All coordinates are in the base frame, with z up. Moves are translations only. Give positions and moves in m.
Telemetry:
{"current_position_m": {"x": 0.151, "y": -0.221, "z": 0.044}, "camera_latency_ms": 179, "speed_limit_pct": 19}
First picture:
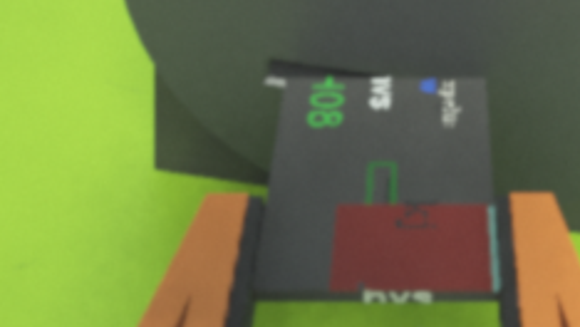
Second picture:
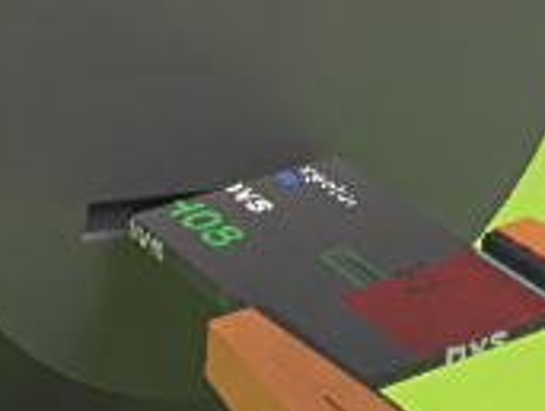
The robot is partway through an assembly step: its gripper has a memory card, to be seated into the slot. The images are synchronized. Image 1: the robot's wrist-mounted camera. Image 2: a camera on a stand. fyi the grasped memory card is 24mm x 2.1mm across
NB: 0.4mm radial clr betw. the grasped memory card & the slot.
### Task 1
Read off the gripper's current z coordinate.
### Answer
0.044 m
